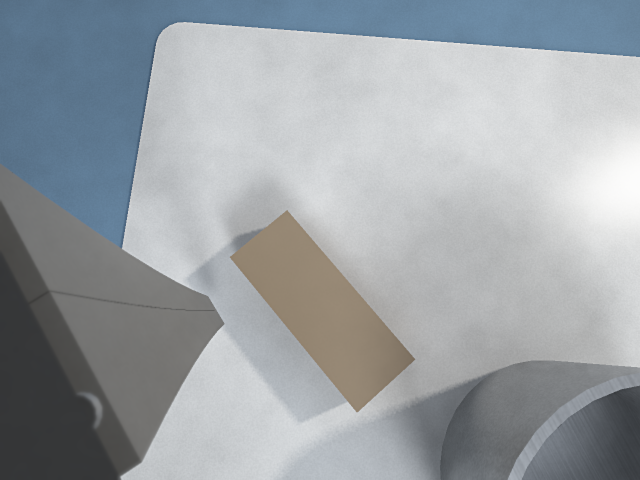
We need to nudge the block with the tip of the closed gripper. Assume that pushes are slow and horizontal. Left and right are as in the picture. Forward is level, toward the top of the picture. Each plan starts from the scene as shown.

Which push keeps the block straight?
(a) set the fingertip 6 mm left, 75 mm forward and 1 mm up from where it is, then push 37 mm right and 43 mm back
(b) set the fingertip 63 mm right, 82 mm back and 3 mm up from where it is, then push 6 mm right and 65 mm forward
(a)

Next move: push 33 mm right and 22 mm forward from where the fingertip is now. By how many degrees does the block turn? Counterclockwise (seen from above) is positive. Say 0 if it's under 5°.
-22

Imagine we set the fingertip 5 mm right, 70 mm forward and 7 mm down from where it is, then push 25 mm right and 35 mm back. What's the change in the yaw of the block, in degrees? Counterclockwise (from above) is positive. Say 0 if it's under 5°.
0

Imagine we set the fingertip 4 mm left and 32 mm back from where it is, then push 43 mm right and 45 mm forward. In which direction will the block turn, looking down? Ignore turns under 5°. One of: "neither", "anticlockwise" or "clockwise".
clockwise

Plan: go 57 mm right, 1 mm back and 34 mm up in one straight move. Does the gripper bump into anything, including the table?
No

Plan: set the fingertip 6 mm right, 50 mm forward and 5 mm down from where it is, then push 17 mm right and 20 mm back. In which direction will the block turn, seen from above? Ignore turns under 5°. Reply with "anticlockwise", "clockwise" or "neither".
neither

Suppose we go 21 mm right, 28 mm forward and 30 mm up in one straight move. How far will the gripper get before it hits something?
All the way

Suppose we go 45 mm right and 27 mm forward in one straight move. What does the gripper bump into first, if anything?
The block
